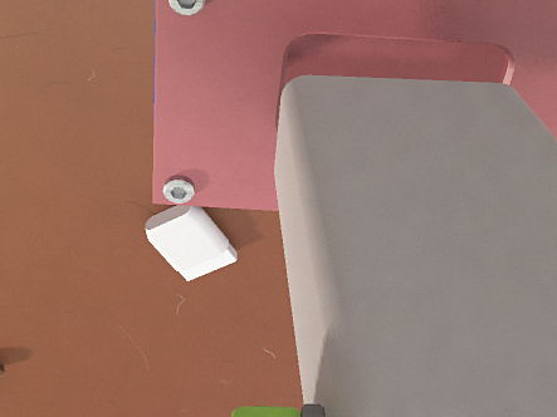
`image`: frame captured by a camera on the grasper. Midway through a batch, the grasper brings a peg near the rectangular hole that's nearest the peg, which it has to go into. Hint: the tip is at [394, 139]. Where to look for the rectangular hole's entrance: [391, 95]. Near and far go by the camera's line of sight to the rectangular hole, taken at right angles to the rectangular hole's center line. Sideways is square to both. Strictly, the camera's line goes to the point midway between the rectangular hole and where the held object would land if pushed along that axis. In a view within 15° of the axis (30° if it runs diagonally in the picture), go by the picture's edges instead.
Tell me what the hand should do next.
Tilt the peg's back end 4 degrees to the left and 6 degrees away from the viewer, pivoting on its tip. Move the peg 1.9 mm to the right and 1.5 mm away from the viewer. Then guide it straight in.
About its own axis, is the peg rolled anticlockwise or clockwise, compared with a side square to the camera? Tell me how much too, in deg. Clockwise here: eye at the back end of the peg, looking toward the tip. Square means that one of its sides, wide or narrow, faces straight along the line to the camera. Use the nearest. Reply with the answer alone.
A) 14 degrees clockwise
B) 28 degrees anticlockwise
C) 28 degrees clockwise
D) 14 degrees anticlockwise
C
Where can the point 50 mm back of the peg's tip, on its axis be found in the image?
[503, 386]
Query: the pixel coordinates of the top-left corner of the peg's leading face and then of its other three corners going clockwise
[283, 73], [524, 83], [496, 198], [272, 191]
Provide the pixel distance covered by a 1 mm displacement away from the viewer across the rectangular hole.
4.3
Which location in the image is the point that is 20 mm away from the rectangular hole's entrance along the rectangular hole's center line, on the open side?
[414, 165]
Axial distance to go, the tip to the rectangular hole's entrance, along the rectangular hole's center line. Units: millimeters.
14.2 mm
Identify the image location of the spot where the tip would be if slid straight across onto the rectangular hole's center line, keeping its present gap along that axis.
[407, 142]
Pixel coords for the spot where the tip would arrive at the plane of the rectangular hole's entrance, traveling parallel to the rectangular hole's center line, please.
[380, 92]
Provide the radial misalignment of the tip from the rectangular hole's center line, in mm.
2.4 mm
